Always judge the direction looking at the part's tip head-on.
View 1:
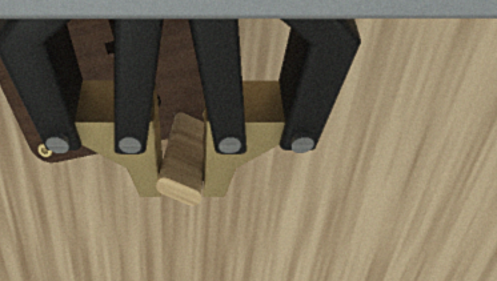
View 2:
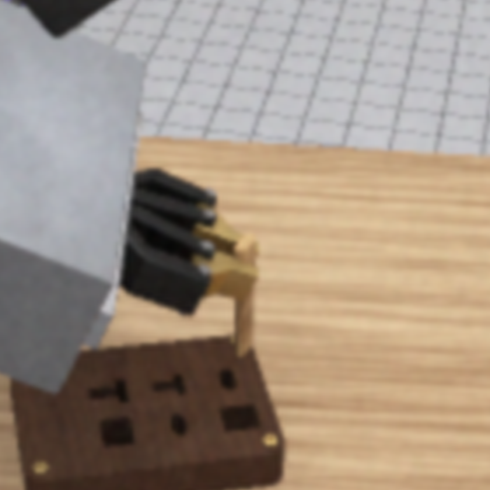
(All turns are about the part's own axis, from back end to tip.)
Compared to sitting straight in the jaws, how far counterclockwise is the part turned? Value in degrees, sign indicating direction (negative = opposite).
24
